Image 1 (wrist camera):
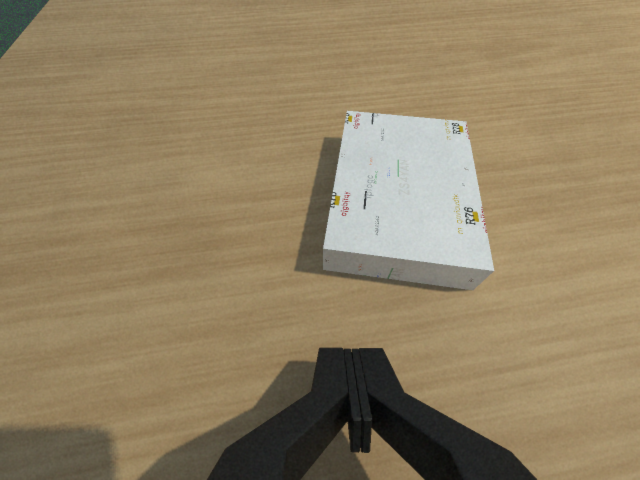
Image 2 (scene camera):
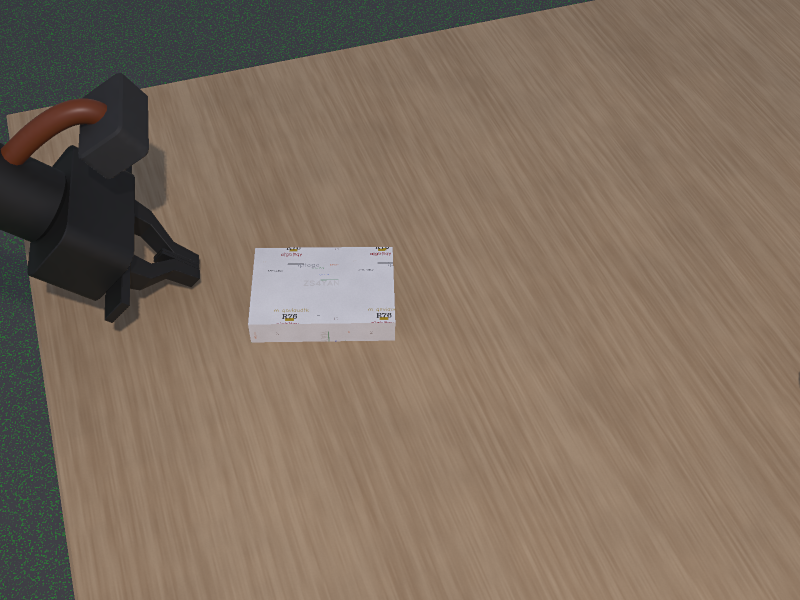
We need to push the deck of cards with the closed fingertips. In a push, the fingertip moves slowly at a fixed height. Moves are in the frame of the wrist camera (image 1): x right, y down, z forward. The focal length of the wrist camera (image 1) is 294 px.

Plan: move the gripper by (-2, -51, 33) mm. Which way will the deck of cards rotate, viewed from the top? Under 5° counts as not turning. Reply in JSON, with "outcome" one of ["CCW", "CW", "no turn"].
{"outcome": "CW"}
